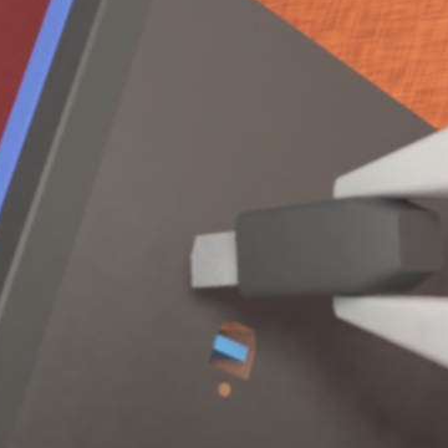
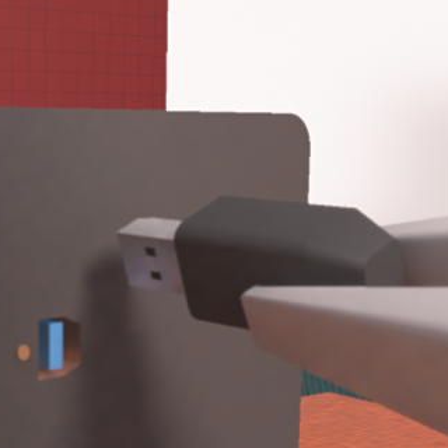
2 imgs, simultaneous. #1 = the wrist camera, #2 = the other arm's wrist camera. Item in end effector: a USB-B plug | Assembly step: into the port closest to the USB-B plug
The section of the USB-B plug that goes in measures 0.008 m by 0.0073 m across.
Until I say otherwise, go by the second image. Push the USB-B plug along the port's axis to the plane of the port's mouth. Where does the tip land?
(108, 244)
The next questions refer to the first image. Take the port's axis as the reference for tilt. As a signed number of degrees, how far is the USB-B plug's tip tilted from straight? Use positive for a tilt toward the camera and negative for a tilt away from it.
+3°
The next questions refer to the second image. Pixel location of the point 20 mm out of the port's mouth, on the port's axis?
(162, 368)
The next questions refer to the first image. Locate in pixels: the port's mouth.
(234, 348)
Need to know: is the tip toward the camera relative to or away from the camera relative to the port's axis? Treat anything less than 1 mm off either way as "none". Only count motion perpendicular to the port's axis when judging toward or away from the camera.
Toward
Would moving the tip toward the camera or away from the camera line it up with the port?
Away
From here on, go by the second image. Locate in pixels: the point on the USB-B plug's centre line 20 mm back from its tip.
(258, 264)
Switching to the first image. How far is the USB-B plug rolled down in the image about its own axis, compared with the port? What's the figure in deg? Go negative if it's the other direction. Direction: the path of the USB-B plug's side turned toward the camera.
22
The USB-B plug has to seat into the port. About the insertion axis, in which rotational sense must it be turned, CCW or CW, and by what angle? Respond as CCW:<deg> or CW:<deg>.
CW:22
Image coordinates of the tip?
(211, 261)
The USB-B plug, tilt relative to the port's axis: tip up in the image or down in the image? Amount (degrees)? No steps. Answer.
3 deg down
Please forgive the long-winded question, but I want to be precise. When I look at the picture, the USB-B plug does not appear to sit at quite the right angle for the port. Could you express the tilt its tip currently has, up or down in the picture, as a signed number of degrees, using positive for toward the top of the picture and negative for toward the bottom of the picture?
-3°
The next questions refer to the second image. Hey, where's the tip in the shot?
(139, 247)
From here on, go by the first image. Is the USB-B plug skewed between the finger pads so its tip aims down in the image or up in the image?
Down
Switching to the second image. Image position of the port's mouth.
(59, 346)
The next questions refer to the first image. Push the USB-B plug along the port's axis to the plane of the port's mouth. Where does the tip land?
(184, 262)
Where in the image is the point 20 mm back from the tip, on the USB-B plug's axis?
(312, 251)
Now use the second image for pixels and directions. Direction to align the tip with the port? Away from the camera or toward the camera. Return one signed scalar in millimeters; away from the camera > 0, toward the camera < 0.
-6
